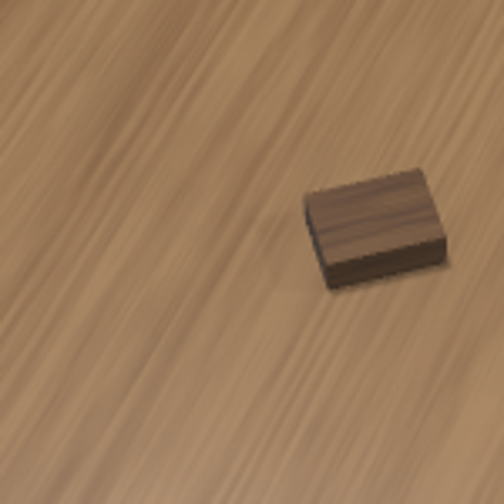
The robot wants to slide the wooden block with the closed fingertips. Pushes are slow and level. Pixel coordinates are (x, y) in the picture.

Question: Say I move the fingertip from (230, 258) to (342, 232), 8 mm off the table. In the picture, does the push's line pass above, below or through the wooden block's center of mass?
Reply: Through it

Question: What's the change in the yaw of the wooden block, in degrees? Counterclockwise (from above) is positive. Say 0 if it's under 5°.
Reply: 0
